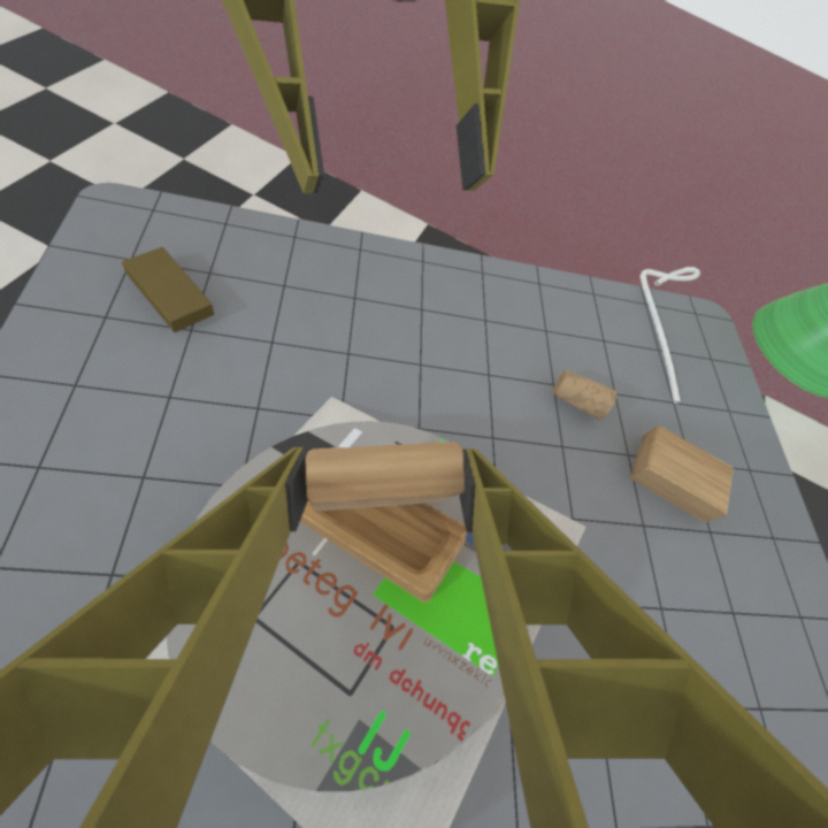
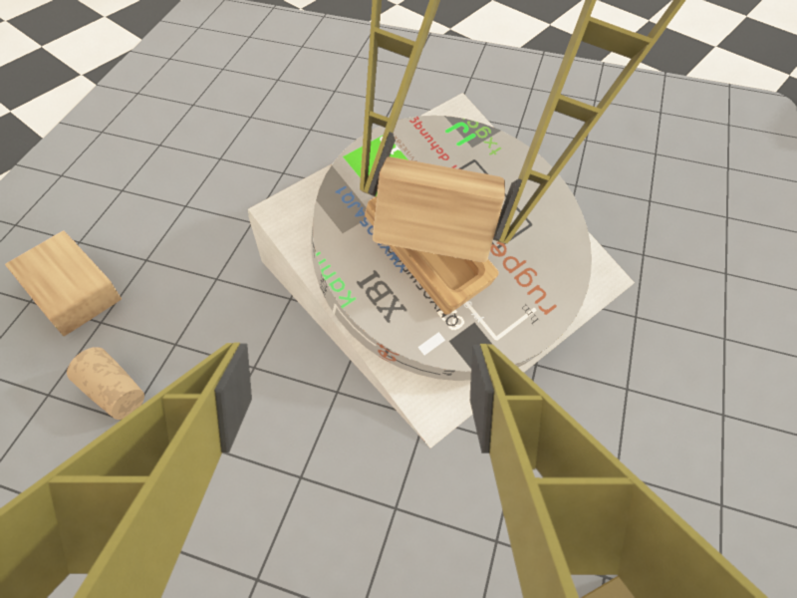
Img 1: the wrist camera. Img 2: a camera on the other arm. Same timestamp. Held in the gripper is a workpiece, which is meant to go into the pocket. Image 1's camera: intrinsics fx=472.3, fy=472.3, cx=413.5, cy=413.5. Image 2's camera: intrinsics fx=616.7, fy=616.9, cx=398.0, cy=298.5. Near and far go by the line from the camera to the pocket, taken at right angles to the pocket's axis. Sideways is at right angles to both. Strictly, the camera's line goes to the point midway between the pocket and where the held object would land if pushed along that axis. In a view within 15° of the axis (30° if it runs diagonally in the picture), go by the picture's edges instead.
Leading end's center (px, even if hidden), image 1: (379, 483)
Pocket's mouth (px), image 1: (378, 517)
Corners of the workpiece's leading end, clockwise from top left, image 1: (312, 466), (440, 458), (444, 500), (314, 509)
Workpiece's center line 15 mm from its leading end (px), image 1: (383, 478)
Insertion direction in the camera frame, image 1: [0.03, 0.62, 0.78]
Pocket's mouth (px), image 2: (433, 237)
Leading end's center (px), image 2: (431, 241)
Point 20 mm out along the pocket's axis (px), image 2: (445, 213)
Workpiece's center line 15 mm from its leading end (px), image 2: (437, 209)
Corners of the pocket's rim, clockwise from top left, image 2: (383, 205), (413, 187), (483, 270), (453, 290)
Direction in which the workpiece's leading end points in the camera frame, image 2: [-0.12, 0.74, 0.66]
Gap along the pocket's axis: 9.7 mm
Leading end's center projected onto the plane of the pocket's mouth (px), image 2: (425, 252)
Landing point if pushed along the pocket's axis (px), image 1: (381, 497)

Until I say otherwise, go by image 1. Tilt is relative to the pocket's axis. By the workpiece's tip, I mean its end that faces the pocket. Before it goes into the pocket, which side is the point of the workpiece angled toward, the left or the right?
It's angled toward the left.

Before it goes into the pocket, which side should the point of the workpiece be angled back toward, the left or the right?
It should be angled back toward the right.

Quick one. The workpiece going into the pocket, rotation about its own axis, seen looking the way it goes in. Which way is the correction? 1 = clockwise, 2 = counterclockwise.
1

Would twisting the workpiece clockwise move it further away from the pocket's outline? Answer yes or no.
No

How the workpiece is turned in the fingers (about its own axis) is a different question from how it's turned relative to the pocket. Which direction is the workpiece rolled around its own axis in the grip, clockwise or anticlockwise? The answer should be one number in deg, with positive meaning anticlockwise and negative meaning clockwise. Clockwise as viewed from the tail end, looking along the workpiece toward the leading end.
5

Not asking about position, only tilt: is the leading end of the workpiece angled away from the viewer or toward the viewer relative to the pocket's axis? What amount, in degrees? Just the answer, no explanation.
25° away

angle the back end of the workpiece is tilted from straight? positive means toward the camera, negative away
+25°

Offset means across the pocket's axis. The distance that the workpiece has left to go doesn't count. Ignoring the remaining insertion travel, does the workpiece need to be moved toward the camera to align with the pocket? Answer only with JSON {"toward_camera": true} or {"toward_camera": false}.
{"toward_camera": true}

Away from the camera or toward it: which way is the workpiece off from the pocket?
away

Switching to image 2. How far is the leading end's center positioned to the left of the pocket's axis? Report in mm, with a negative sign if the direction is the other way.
0.0

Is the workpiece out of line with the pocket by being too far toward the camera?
Yes

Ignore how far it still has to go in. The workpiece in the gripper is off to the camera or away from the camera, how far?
To the camera, 7.9 mm.
